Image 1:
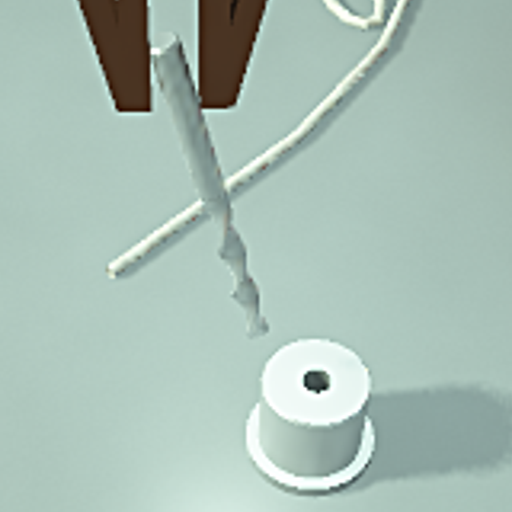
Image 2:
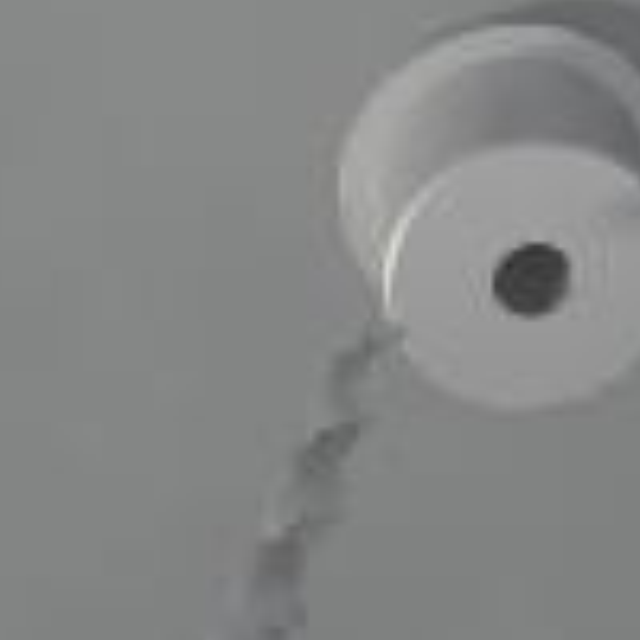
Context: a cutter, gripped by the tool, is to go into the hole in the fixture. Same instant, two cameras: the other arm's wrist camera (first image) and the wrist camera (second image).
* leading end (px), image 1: (257, 332)
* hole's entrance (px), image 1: (316, 380)
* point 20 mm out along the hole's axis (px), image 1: (327, 296)
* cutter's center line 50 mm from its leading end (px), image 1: (175, 80)
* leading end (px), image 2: (374, 337)
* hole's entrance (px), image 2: (533, 280)
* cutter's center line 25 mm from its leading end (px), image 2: (278, 583)
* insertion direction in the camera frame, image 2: [0.09, -0.52, 0.85]
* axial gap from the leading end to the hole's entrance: 9.6 mm
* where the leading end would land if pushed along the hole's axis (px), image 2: (366, 268)
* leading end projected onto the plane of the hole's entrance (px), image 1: (255, 371)
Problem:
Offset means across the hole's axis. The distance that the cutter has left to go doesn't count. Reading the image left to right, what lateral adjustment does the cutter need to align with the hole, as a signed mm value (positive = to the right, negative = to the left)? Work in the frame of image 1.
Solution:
+9.9 mm
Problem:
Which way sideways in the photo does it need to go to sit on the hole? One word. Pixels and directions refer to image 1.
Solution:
right
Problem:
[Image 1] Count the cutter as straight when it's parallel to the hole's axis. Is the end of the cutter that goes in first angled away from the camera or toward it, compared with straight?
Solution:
away
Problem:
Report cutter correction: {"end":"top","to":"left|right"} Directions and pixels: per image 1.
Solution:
{"end":"top","to":"right"}
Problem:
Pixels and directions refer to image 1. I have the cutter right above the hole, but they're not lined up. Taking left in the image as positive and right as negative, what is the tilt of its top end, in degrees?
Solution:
13°
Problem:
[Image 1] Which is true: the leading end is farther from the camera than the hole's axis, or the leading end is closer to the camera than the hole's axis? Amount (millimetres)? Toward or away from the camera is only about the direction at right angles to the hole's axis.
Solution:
farther, 0.8 mm
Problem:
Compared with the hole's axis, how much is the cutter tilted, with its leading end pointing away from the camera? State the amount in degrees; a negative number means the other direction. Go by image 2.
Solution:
-1
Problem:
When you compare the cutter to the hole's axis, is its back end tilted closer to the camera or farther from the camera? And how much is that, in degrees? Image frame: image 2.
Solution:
farther, 1°
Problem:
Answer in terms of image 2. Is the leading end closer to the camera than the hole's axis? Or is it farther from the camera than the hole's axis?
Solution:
closer
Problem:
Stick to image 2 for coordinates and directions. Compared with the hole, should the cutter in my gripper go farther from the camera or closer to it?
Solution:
It should go farther from the camera.
